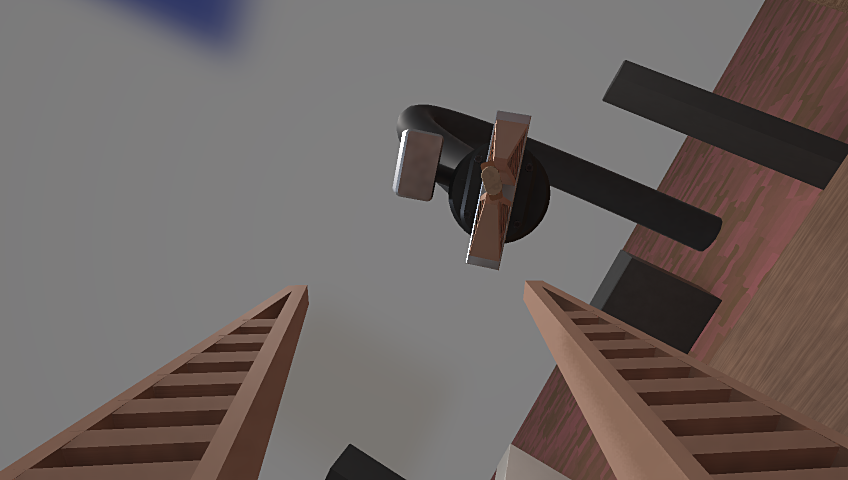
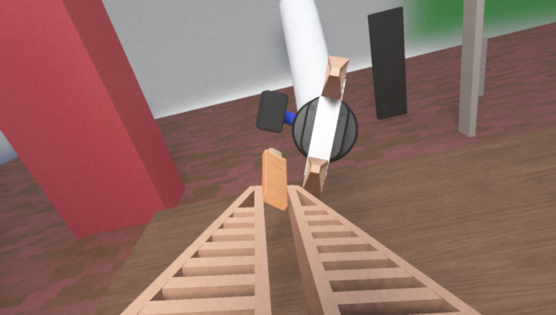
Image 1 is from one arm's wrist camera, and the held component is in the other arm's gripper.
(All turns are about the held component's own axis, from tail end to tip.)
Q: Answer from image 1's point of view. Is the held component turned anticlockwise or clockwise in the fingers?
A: Anticlockwise

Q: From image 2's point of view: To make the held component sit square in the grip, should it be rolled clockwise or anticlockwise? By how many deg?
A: Anticlockwise, 27°

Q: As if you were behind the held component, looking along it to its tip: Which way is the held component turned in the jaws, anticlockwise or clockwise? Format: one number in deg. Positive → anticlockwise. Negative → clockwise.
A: -27
